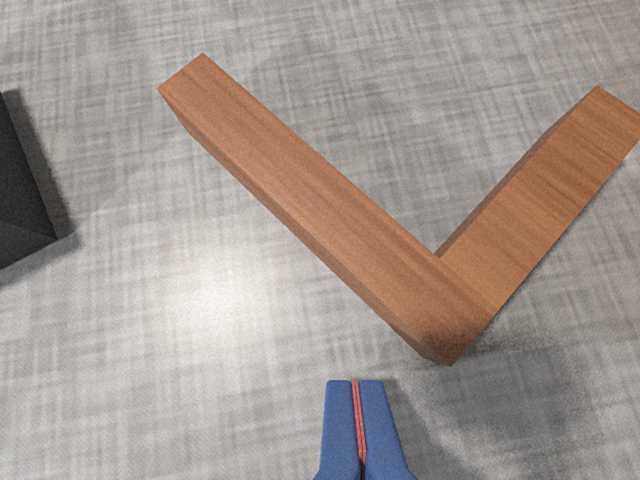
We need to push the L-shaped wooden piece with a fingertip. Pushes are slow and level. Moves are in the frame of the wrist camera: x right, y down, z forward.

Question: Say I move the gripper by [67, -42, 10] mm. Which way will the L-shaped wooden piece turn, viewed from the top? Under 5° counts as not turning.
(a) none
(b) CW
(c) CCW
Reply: c

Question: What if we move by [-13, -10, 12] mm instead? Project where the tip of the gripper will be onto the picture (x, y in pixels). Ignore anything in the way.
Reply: [318, 362]
